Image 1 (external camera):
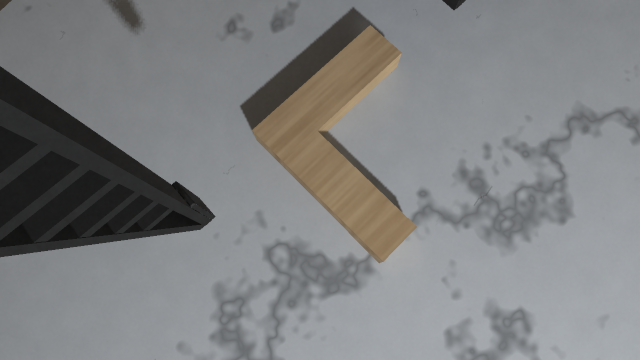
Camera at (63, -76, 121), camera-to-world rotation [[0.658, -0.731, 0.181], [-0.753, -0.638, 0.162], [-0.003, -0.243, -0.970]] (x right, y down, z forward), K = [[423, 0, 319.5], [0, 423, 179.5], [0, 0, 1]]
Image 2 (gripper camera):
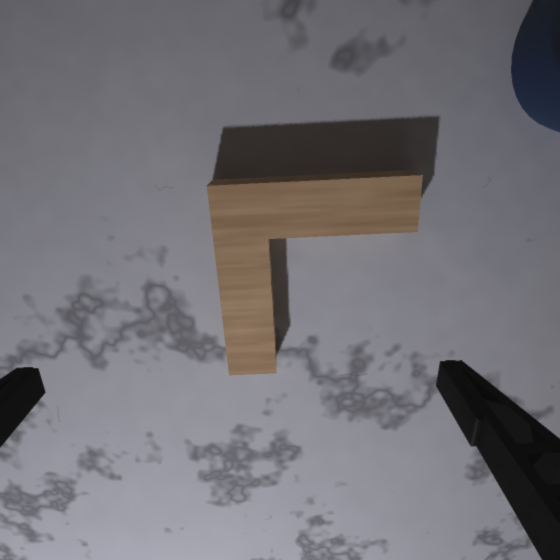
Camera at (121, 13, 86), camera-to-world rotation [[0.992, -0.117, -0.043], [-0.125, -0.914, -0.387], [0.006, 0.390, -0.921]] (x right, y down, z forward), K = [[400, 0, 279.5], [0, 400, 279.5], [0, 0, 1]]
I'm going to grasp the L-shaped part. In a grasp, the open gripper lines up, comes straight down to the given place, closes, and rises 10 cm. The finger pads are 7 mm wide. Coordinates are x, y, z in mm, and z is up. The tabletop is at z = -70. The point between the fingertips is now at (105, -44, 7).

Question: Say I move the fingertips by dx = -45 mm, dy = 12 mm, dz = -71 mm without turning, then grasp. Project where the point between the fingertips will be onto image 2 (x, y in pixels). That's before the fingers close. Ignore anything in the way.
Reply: (138, 255)

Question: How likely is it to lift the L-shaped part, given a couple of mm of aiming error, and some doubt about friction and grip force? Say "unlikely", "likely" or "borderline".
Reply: unlikely
